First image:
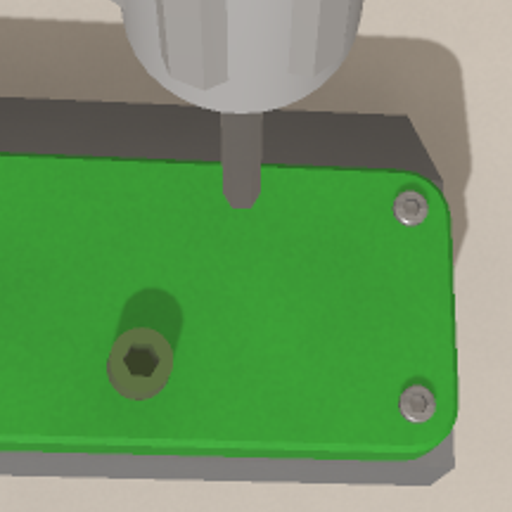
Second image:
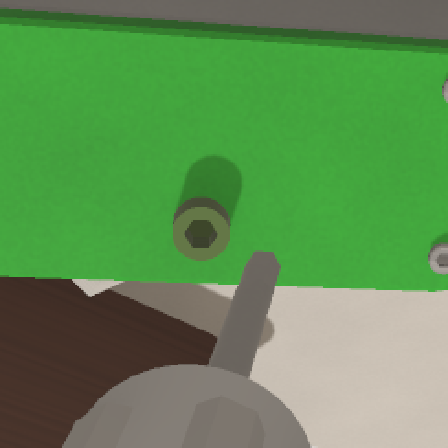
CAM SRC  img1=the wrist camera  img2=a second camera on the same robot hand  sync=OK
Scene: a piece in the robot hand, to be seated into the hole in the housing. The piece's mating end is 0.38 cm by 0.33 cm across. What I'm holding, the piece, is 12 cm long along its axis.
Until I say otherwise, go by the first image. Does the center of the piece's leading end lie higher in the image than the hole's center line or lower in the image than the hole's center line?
higher
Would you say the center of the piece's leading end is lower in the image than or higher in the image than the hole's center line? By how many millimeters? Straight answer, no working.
higher, 9 mm
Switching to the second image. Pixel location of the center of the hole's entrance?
[201, 234]
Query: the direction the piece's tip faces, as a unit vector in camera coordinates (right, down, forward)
[-0.06, -0.34, 0.94]
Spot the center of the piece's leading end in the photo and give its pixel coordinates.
[263, 264]
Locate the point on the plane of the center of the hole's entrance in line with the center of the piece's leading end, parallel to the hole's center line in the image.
[257, 171]
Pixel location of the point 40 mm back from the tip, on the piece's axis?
[214, 414]
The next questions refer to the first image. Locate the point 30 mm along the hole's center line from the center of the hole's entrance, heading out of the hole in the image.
[164, 298]
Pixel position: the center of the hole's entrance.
[141, 359]
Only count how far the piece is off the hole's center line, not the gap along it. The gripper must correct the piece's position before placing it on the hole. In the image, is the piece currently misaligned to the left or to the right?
To the right
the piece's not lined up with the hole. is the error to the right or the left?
to the right
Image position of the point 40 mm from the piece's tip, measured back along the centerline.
[241, 53]
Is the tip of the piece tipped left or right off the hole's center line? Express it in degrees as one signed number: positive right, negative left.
7
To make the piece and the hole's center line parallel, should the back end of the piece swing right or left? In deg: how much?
right, 7°
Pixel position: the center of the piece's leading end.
[241, 193]
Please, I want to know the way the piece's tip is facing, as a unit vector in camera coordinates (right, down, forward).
[0.00, 0.44, 0.90]
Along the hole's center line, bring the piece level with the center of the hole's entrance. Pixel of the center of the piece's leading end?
[202, 284]
